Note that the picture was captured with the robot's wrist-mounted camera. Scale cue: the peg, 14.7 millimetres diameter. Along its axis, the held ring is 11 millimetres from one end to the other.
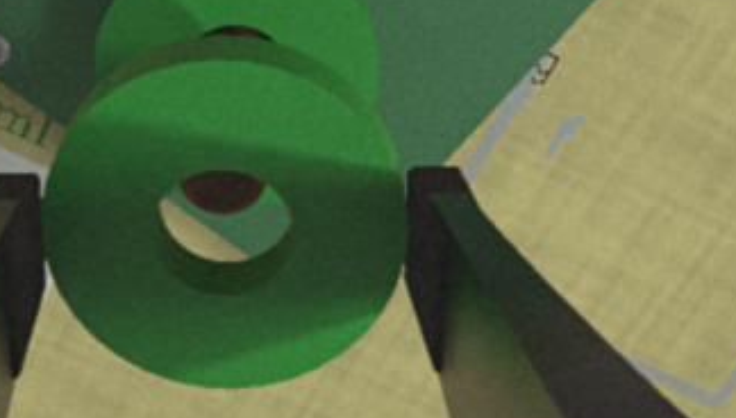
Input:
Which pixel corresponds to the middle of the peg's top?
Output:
(221, 178)
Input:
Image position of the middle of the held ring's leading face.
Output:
(226, 201)
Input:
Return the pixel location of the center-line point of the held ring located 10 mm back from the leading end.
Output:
(223, 231)
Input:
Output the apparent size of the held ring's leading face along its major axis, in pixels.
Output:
350 px
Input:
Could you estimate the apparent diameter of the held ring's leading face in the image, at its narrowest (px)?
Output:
314 px
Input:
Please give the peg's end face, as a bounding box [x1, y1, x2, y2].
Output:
[187, 147, 255, 208]
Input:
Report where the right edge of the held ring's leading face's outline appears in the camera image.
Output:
(400, 224)
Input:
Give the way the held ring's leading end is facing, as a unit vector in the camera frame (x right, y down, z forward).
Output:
[0.06, -0.43, 0.90]
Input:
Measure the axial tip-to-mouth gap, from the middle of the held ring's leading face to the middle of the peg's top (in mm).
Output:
9 mm
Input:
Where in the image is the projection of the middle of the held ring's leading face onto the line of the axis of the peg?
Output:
(218, 202)
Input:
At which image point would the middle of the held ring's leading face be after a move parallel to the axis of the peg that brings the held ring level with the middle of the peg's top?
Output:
(229, 178)
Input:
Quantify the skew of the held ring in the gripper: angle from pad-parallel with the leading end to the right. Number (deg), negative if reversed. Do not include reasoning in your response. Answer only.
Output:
3
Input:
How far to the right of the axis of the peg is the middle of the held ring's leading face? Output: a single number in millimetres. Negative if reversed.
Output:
1
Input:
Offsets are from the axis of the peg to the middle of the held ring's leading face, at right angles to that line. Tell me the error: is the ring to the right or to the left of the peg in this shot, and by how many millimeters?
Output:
To the right, 1 millimeter
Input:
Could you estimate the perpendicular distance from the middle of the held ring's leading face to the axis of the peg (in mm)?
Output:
1 mm
